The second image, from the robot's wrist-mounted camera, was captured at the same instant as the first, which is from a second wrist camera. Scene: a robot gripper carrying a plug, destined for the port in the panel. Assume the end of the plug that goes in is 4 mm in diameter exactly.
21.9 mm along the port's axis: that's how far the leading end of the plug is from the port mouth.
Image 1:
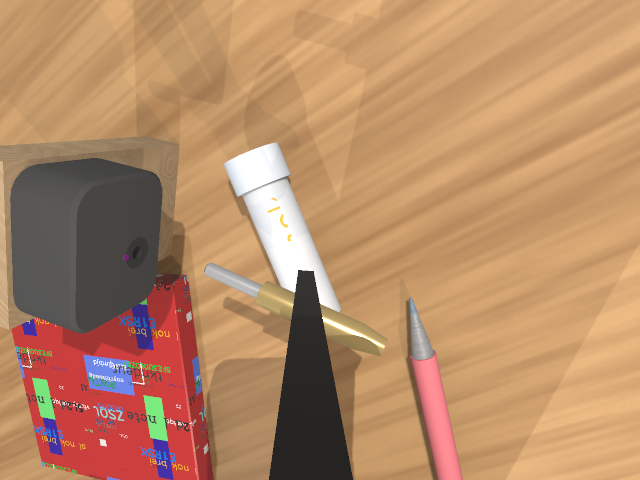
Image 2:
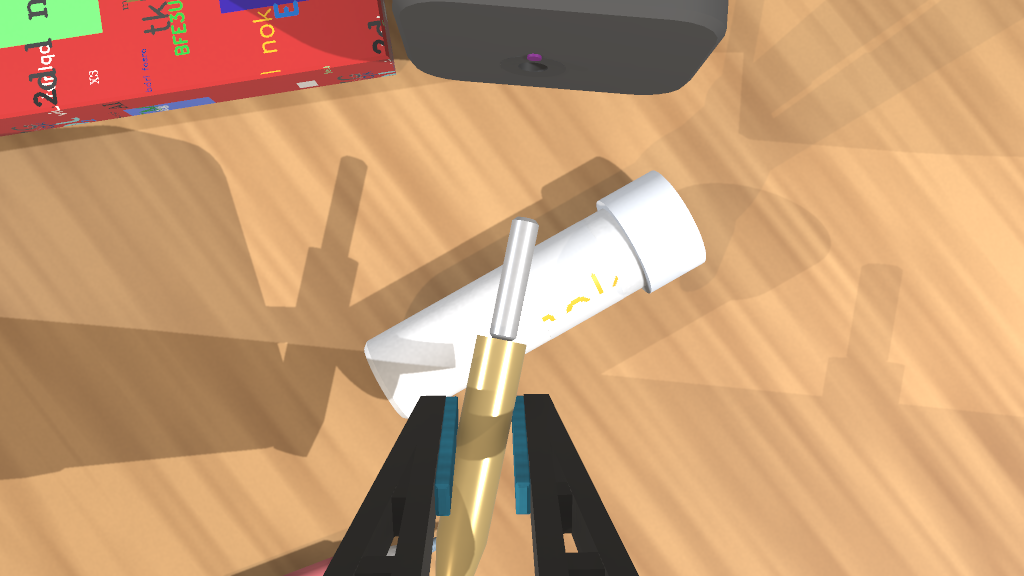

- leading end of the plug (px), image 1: (206, 268)
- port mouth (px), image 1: (137, 252)
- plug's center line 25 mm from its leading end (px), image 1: (284, 303)
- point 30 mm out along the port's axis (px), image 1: (227, 281)
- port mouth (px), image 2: (533, 66)
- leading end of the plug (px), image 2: (526, 218)
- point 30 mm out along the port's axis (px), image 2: (517, 272)
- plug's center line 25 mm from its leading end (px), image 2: (492, 387)
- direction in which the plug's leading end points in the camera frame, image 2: [0.20, -0.98, 0.06]
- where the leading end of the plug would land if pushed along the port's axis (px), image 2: (537, 72)
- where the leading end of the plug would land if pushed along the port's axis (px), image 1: (142, 248)
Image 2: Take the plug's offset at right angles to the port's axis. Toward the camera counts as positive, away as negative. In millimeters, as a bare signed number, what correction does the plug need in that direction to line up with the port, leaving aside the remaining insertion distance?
2.3
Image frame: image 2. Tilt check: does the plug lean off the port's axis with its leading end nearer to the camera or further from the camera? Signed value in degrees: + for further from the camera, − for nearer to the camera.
1
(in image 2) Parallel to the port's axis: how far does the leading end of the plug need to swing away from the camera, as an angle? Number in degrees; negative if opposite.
-1
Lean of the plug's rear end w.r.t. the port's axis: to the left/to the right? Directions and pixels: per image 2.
left
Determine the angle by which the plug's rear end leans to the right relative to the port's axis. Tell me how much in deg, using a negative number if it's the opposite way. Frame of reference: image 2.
-7
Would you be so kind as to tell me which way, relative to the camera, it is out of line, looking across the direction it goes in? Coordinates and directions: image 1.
Away from the camera
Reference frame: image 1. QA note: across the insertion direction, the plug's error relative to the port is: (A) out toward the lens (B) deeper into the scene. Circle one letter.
B
